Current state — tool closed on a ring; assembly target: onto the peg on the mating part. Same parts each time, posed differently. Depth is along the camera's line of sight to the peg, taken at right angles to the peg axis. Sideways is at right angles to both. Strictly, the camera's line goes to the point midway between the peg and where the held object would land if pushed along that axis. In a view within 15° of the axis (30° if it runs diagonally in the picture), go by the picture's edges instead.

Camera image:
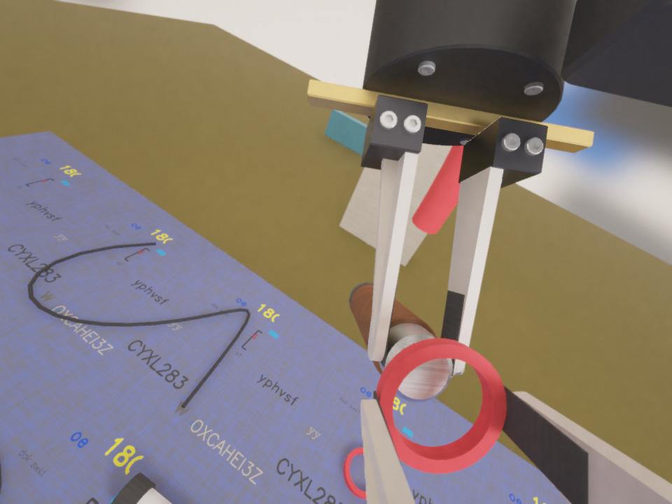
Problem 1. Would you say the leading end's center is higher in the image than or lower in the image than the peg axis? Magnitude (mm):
2.4 mm lower
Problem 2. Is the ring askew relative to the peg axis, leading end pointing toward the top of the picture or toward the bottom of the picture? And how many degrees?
1° up
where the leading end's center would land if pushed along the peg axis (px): (420, 377)

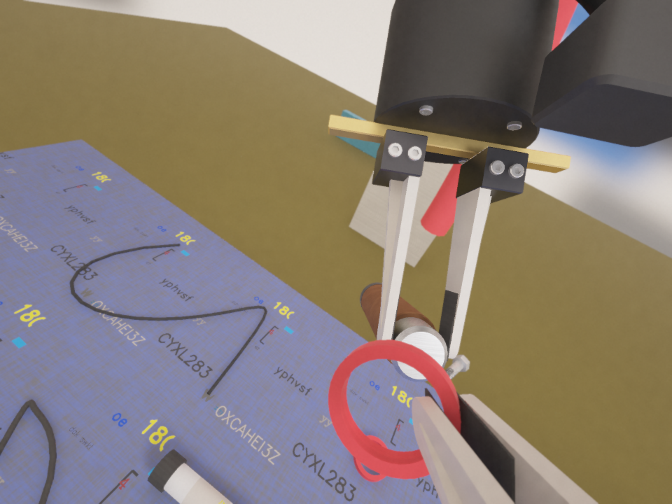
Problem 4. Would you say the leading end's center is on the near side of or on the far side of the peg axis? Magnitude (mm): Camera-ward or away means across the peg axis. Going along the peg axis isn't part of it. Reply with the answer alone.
9.6 mm to the near side
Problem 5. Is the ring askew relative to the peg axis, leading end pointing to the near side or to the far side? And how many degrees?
12° to the far side
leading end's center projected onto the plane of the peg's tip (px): (375, 355)

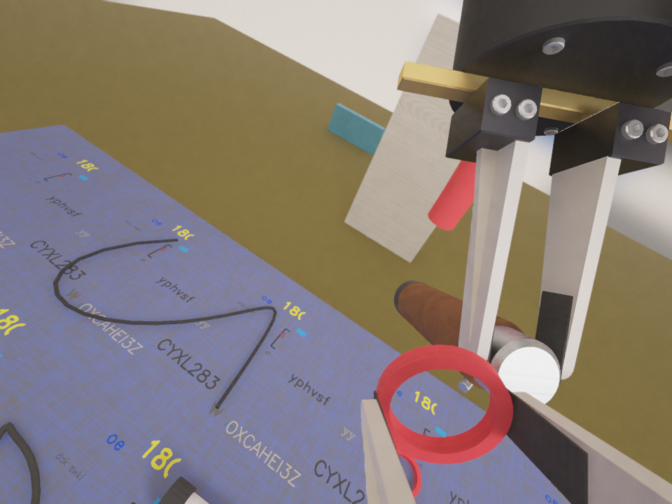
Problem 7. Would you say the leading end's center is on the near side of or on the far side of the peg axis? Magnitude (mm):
20.9 mm to the near side
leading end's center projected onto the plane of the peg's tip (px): (431, 389)

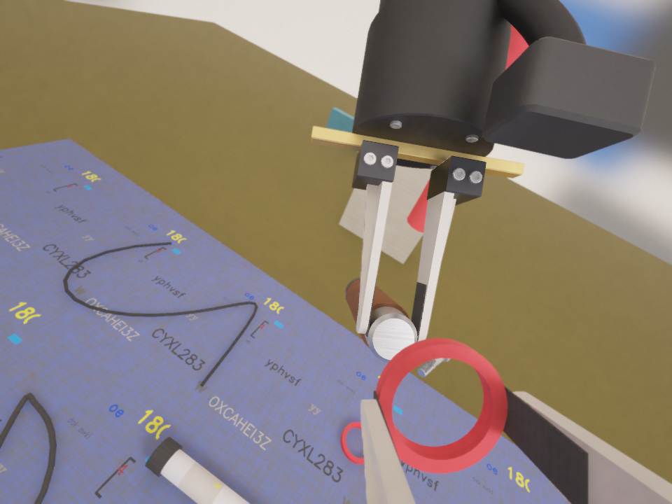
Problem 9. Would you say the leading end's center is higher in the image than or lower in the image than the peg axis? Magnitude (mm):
0.0 mm
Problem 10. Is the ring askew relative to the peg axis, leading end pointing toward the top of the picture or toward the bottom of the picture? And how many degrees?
0°
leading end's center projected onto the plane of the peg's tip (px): (393, 339)

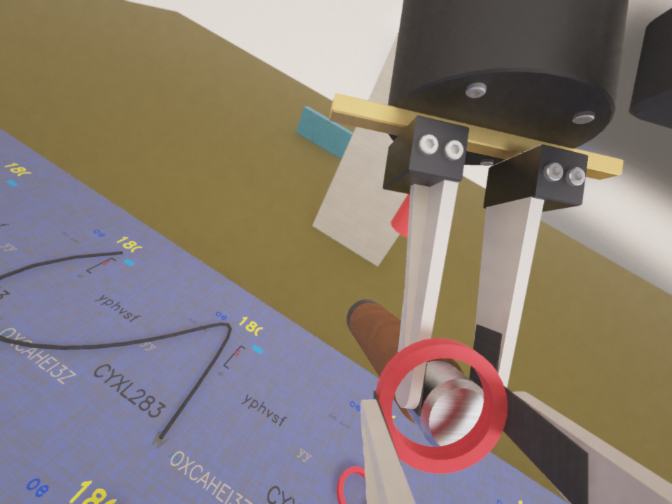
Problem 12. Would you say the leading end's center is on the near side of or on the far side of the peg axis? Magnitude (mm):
13.1 mm to the near side
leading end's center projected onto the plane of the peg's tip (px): (430, 393)

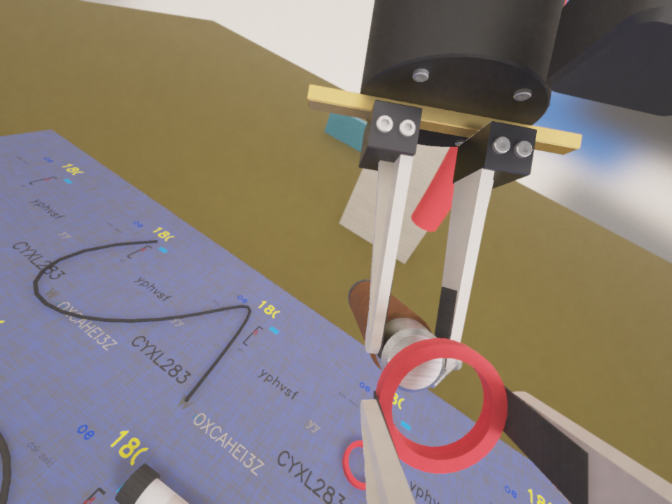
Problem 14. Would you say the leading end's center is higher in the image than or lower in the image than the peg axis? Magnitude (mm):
2.9 mm lower
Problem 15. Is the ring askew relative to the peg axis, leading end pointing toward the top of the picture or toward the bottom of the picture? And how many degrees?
0°
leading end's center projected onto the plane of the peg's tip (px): (415, 370)

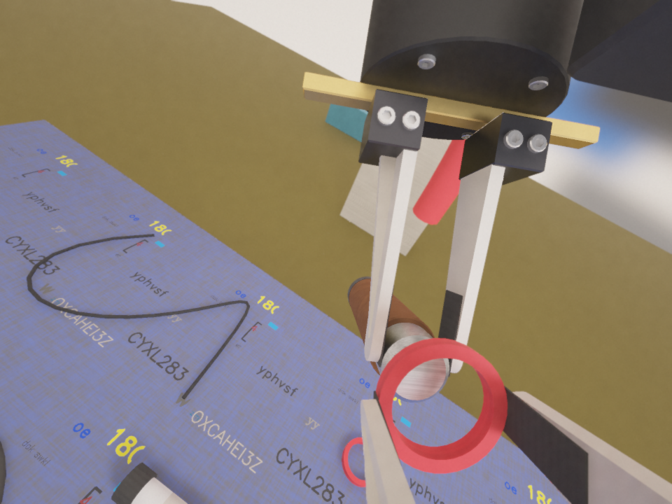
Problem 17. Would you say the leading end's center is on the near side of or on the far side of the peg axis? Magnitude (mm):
2.3 mm to the far side
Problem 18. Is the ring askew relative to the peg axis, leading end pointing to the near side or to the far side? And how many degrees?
1° to the far side
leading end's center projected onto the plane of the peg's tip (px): (421, 376)

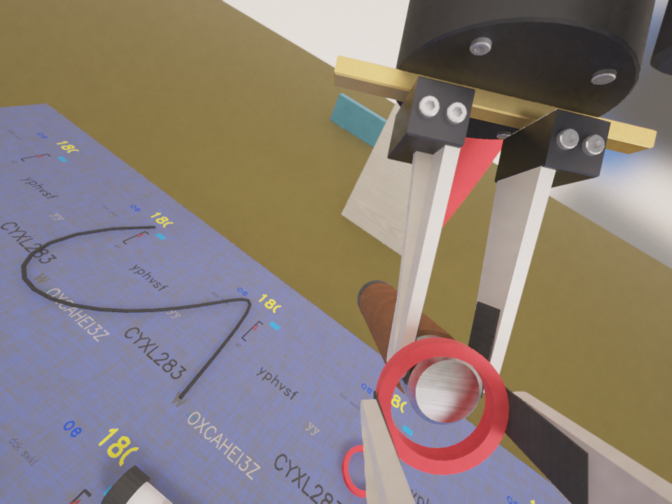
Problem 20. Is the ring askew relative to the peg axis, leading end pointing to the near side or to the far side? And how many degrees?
5° to the far side
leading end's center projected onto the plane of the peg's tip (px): (432, 393)
